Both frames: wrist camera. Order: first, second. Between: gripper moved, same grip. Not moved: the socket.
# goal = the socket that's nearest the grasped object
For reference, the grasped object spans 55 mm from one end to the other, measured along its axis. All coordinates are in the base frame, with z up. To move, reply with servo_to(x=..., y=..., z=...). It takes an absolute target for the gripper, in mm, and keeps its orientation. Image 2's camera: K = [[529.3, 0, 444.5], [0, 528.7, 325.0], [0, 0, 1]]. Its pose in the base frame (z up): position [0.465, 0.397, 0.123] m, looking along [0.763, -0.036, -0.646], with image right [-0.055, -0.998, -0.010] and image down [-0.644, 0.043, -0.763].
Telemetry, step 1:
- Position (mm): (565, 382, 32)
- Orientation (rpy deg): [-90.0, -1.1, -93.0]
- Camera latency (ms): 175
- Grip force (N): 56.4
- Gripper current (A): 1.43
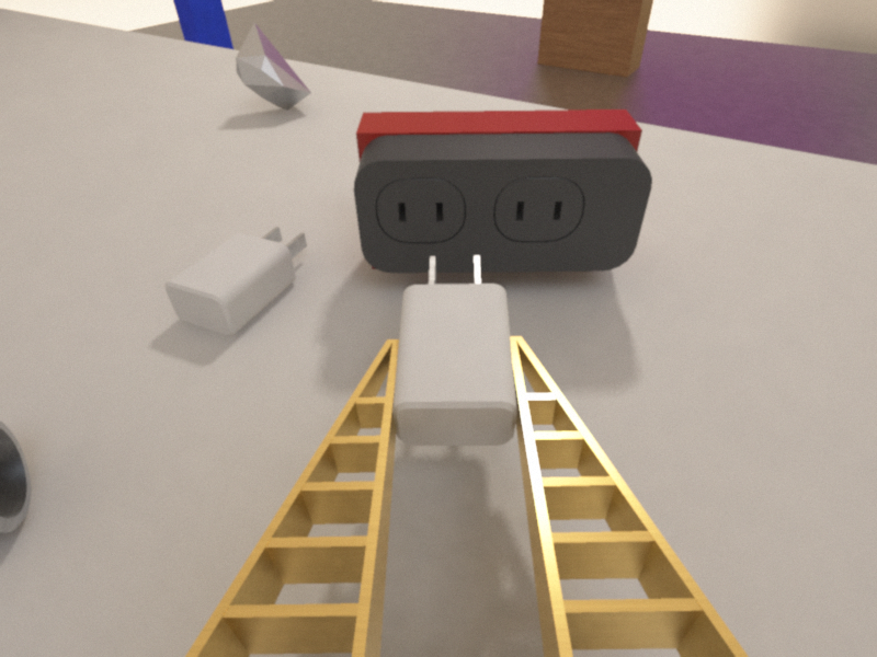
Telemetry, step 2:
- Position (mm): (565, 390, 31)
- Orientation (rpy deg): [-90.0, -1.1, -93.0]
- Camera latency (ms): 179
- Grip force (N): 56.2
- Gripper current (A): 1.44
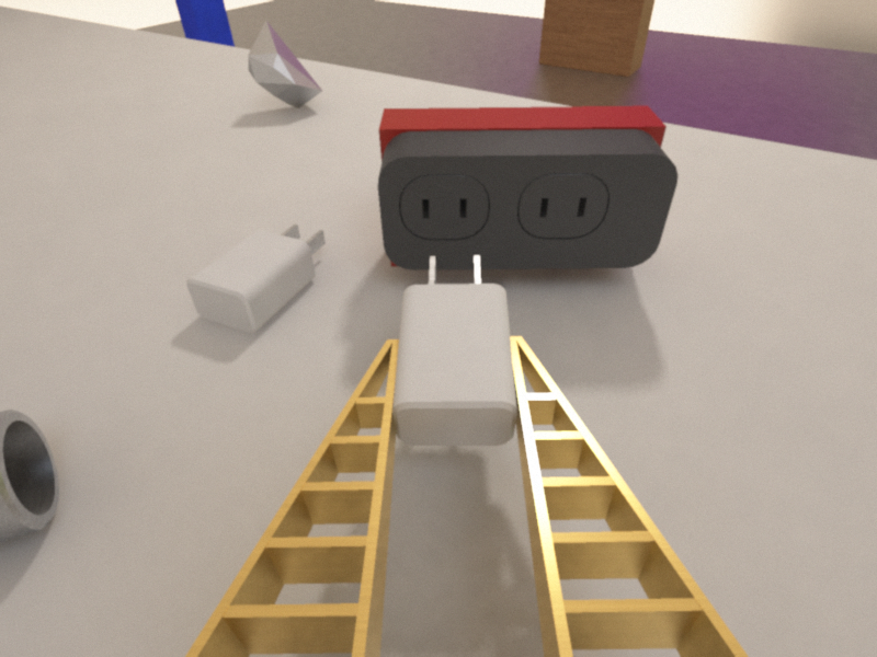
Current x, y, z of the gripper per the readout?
(565, 390, 31)
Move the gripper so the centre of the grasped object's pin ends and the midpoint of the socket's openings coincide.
servo_to(x=597, y=391, z=32)
